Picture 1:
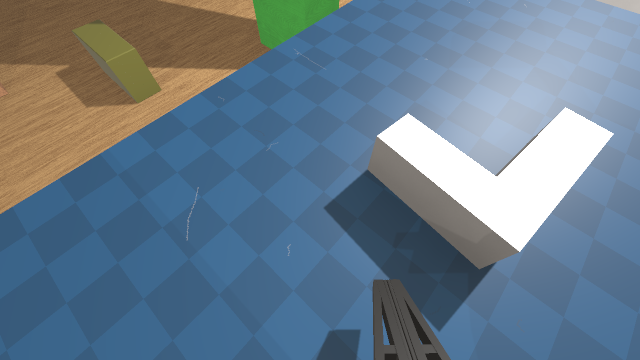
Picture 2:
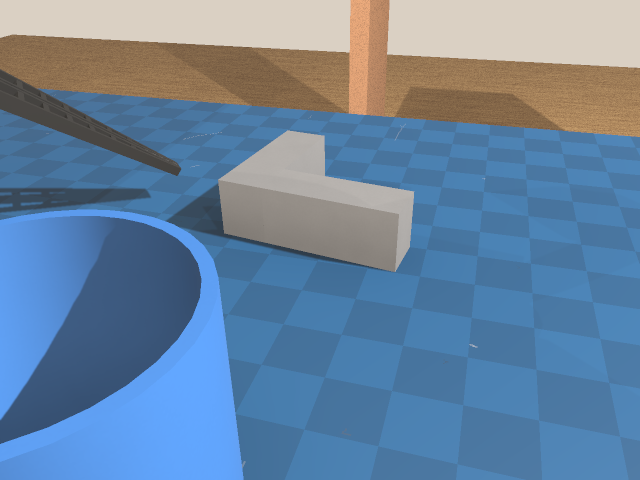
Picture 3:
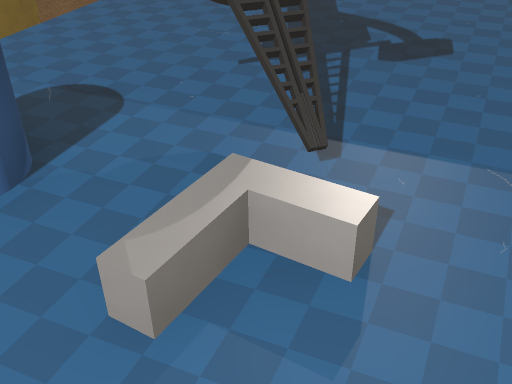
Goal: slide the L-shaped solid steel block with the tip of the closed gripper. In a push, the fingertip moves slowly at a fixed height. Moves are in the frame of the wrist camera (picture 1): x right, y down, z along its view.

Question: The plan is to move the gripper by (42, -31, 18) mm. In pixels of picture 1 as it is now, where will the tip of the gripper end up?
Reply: (465, 204)

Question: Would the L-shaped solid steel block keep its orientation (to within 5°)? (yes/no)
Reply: yes
